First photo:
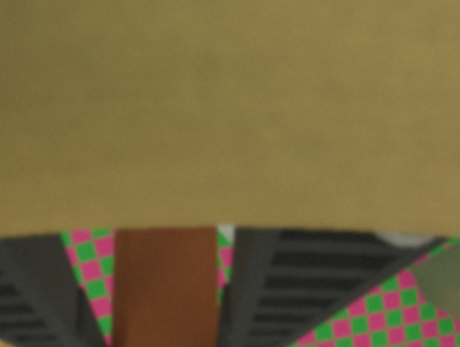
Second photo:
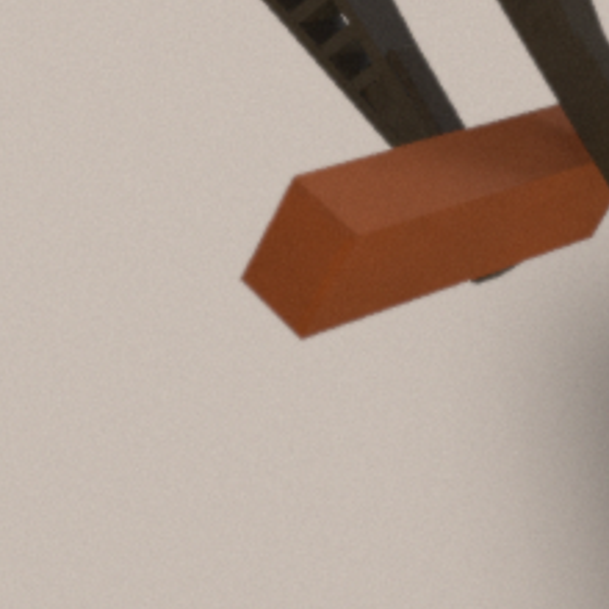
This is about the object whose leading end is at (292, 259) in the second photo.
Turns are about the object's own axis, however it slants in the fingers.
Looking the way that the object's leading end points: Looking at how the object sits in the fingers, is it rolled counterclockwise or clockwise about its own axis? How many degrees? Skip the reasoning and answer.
Clockwise, 22°

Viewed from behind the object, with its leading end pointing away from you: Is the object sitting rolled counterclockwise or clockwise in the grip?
Clockwise

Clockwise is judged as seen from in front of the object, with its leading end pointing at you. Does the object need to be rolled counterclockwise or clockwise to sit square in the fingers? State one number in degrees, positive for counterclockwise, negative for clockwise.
-22
